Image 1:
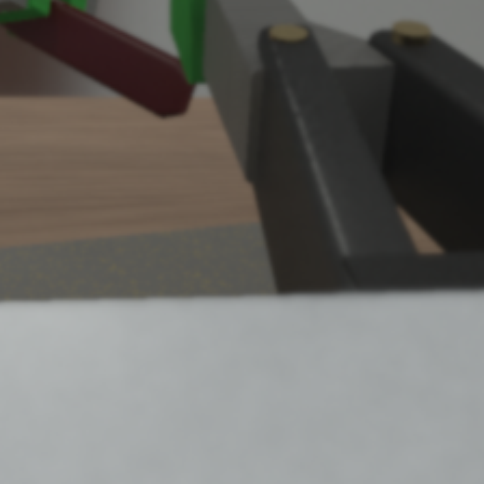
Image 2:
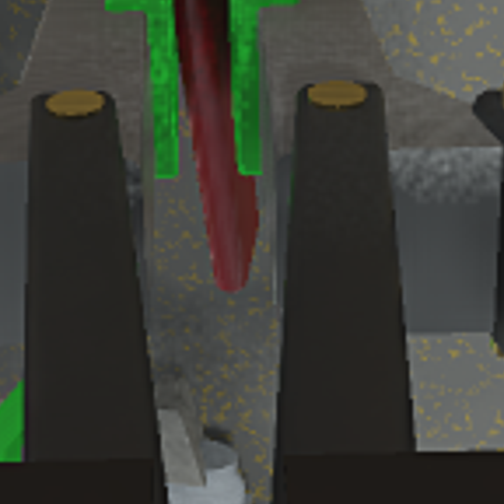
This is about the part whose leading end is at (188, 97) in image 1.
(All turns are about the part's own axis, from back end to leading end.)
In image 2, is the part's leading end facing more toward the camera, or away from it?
Away

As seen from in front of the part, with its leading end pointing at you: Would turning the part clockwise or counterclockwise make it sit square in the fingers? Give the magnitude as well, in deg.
Clockwise, 12.8°

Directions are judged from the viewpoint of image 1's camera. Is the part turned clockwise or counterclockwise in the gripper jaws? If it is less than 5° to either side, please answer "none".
Counterclockwise

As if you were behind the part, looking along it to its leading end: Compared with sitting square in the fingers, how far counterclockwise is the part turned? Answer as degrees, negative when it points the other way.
-12.8

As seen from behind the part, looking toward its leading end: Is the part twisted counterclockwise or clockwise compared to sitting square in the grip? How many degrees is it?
Clockwise, 12.8°
